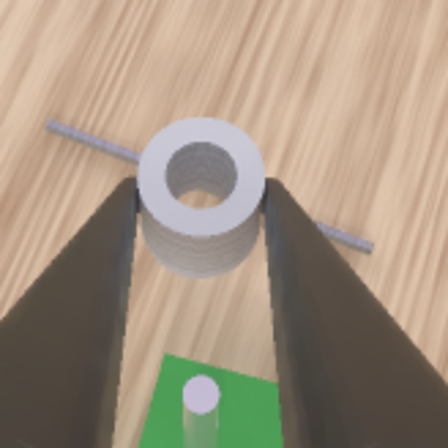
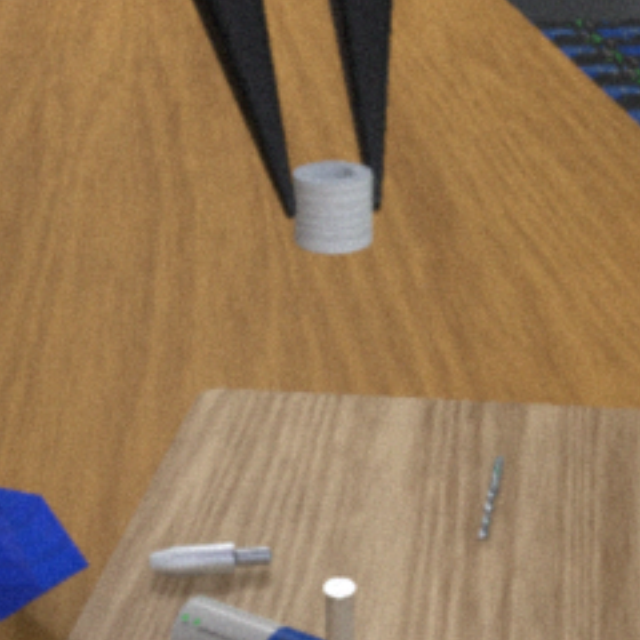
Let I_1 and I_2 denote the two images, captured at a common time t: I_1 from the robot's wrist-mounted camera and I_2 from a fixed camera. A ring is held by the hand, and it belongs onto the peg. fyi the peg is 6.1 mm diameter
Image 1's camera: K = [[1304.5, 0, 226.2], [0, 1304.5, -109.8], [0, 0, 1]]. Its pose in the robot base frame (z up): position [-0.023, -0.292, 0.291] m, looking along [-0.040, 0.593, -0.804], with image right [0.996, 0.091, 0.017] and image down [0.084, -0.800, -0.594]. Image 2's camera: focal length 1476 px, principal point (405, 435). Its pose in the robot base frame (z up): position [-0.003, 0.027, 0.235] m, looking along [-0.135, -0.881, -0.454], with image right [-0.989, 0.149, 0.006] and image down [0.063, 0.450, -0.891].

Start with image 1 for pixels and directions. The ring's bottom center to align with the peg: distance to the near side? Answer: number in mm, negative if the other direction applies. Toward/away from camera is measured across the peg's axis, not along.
-0.8
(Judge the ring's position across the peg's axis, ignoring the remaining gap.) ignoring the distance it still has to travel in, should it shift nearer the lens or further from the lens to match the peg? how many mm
further from the lens, 0.8 mm
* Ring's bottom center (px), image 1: (200, 221)
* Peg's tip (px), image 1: (200, 394)
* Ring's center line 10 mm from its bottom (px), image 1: (201, 186)
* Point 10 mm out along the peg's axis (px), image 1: (201, 376)
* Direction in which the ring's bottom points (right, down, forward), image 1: [-0.02, 0.60, 0.80]
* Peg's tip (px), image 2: (339, 587)
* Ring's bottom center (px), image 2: (333, 241)
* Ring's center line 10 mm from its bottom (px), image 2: (332, 189)
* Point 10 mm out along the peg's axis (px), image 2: (338, 546)
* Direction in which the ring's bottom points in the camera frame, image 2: [0.00, 0.89, 0.46]
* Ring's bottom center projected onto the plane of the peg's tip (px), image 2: (339, 585)
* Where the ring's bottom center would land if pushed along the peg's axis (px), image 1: (200, 399)
